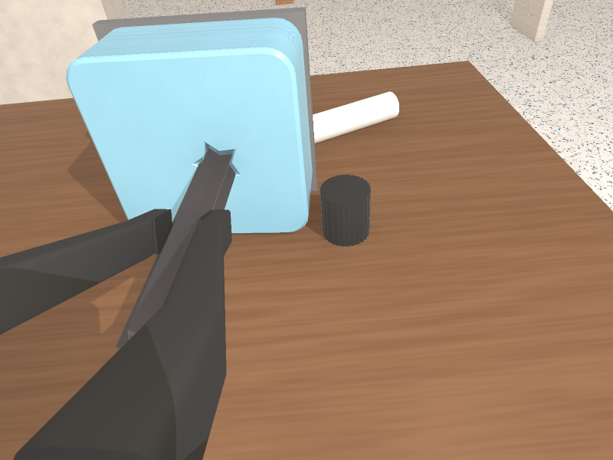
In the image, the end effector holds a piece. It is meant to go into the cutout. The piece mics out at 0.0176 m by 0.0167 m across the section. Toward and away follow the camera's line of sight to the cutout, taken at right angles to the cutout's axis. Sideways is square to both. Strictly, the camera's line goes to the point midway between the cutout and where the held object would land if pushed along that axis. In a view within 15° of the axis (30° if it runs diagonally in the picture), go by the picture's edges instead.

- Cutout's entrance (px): [217, 163]
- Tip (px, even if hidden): [218, 163]
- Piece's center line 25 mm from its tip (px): [205, 195]
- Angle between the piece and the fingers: 26°
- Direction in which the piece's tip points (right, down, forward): [0.06, -0.66, 0.75]

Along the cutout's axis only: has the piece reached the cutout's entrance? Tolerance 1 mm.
Yes
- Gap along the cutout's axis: 0.2 mm
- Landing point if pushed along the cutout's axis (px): [218, 163]
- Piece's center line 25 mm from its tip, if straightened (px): [205, 195]

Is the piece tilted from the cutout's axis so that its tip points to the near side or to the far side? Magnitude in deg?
0°

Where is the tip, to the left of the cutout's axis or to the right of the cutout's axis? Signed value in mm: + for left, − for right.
-0.5
